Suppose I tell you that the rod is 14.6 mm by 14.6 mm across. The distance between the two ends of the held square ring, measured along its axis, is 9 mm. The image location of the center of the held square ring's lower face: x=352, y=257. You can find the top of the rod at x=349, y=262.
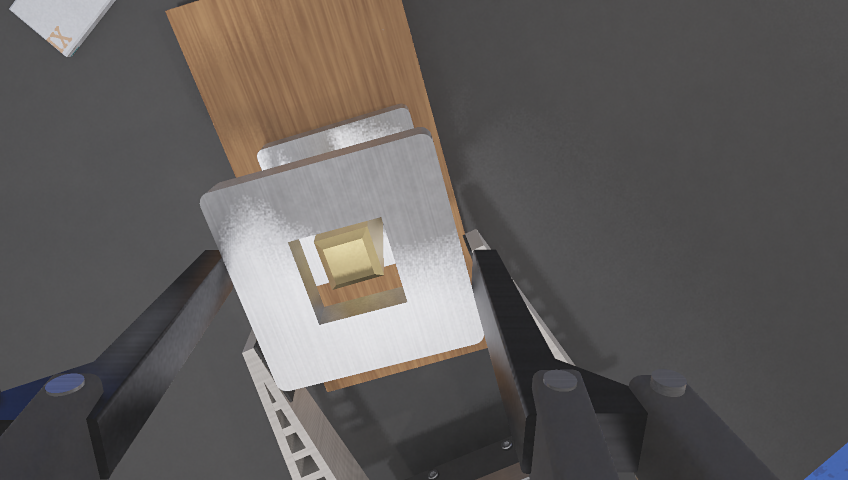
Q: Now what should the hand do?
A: Tilt the held square ring's rear end 2.3° right, pivoting on its leading end. Shift the held square ring 5.6 mm farther from the camera. Then push it straight on.

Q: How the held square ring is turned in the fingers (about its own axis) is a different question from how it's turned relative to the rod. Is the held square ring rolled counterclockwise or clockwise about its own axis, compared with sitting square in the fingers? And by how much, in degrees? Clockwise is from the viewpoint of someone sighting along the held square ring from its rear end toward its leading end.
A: 15.8° counterclockwise

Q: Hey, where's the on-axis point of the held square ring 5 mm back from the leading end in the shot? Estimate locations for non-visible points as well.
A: x=350, y=265

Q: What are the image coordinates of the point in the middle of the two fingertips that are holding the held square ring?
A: x=352, y=269

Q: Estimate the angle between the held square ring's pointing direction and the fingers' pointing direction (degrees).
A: 0.0

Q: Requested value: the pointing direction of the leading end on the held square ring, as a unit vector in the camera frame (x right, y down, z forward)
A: [-0.03, -0.35, 0.94]

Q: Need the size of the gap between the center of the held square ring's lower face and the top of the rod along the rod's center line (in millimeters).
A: 9.6

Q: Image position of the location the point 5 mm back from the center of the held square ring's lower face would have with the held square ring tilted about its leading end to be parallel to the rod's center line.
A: x=351, y=265

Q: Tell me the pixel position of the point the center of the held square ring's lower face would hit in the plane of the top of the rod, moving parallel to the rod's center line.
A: x=354, y=242
